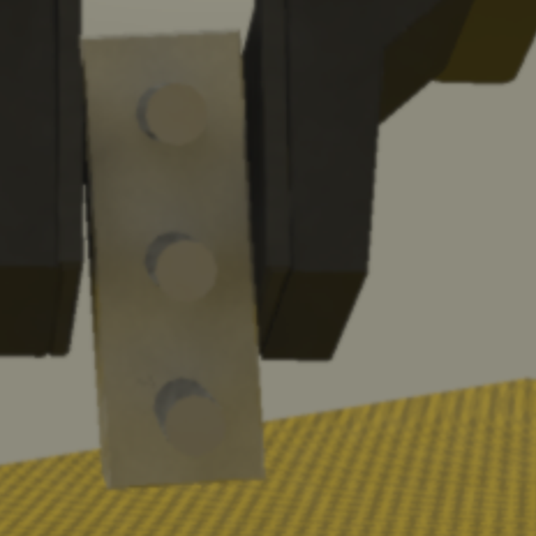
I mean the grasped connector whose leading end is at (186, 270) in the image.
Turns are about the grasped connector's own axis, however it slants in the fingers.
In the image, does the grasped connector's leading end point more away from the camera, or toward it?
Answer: Toward
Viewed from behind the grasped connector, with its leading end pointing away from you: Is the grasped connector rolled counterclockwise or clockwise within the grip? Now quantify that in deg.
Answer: Clockwise, 4°
